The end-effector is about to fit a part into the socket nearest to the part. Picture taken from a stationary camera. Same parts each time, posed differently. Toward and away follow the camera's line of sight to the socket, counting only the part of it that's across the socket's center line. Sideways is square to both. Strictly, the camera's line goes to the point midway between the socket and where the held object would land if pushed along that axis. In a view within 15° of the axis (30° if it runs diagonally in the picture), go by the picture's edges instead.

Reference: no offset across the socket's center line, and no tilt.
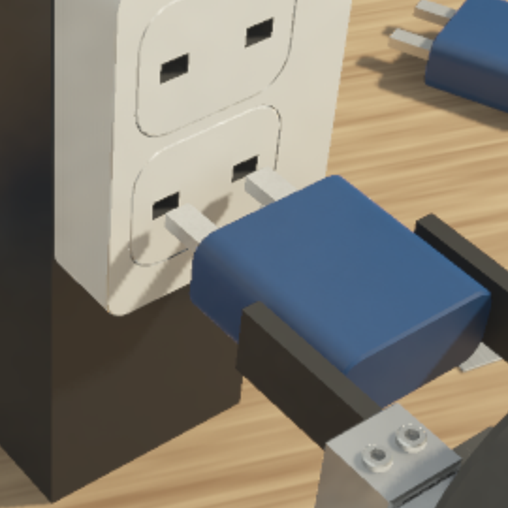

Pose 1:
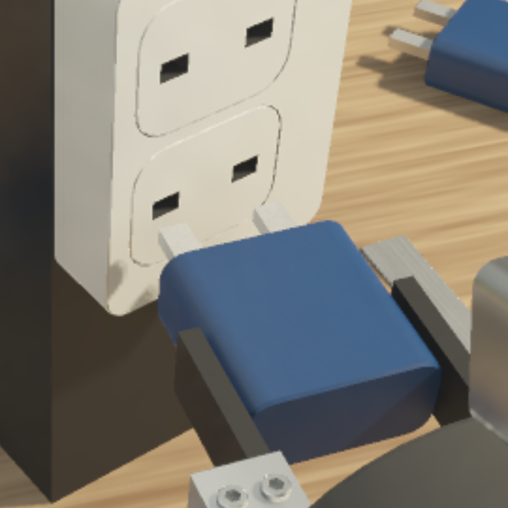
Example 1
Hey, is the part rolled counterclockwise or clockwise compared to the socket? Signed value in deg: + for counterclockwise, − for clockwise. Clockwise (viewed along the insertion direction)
0

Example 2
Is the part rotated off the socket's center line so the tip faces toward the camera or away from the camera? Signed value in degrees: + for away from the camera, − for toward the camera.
+11

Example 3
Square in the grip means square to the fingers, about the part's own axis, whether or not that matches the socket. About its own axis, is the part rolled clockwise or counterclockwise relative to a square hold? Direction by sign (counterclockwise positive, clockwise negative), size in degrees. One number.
0

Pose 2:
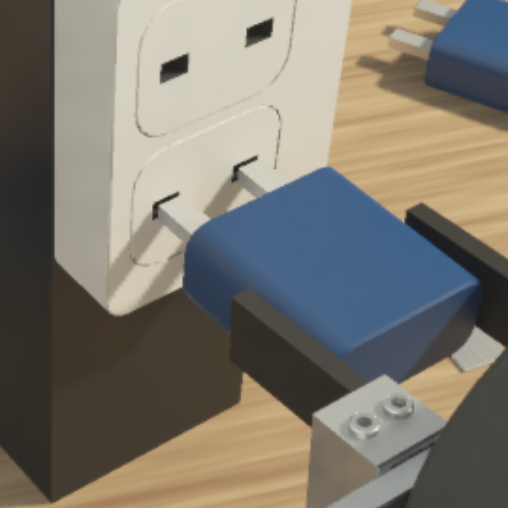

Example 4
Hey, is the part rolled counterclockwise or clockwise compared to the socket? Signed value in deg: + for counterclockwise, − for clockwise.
0

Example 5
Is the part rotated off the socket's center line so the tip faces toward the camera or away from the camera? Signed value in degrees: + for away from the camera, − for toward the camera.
0

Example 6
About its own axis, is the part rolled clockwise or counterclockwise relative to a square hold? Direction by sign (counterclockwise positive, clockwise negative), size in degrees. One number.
0

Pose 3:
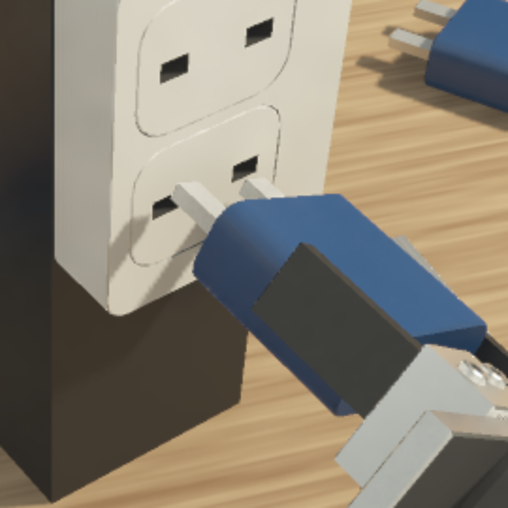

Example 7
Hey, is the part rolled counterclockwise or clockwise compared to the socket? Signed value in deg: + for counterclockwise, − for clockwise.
-24

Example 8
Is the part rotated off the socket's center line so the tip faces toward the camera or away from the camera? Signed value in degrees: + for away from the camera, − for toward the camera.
-4

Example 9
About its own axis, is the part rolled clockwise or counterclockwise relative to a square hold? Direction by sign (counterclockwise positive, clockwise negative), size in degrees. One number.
+14

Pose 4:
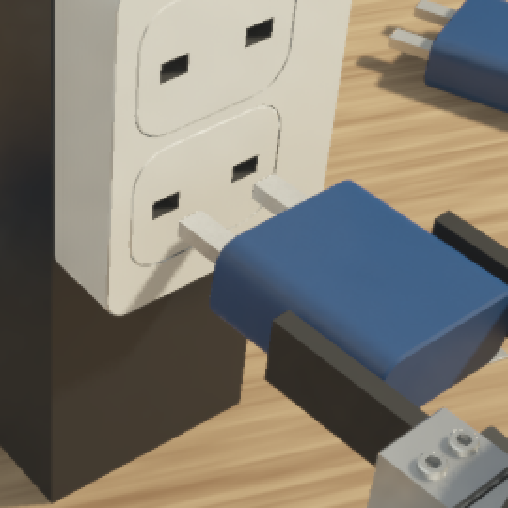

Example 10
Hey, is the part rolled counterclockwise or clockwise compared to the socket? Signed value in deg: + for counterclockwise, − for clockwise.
-4

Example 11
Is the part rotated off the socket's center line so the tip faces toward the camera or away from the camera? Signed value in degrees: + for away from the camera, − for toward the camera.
-3

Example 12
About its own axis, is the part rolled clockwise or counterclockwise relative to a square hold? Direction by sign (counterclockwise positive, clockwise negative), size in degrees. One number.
-4
